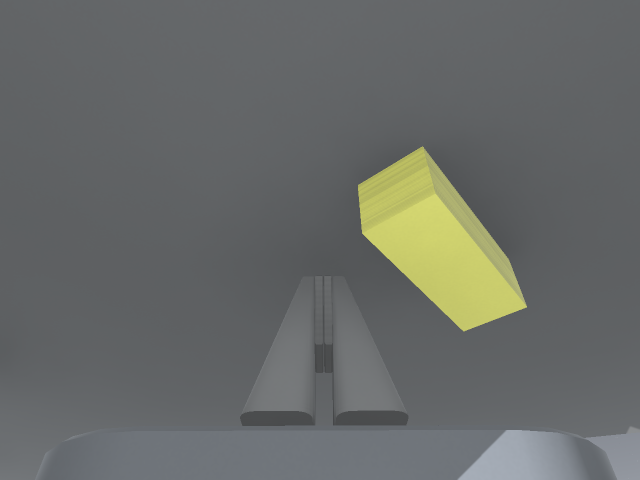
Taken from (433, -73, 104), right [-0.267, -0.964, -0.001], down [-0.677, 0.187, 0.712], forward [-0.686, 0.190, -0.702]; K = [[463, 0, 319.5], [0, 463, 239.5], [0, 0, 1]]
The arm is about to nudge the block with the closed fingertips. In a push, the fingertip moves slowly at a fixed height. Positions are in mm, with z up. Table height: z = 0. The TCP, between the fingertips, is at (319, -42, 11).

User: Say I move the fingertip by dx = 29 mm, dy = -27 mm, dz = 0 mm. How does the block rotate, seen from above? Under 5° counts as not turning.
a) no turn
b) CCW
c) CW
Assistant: c
